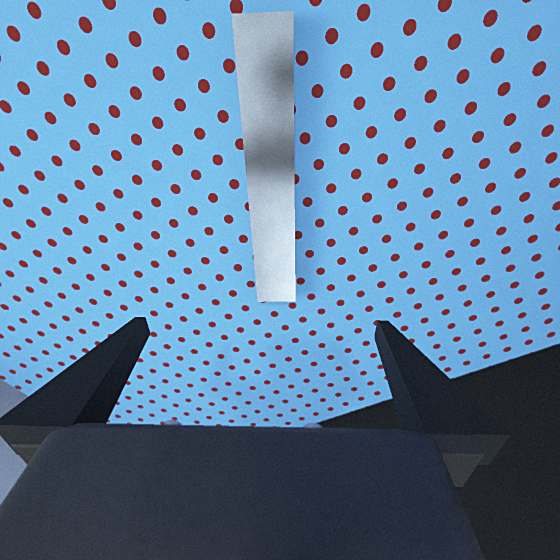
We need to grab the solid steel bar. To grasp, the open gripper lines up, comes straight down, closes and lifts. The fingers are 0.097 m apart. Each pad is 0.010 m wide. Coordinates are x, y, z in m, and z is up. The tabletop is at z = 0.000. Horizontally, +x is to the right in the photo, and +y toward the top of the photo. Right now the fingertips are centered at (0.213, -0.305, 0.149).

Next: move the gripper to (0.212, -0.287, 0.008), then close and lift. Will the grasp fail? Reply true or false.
false

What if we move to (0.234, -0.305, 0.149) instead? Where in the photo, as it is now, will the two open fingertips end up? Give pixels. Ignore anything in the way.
(197, 325) and (426, 328)

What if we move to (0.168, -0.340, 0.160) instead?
(58, 397) and (268, 401)

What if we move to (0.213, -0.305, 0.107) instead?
(177, 273) and (357, 275)

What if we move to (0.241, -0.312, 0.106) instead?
(229, 284) and (404, 286)
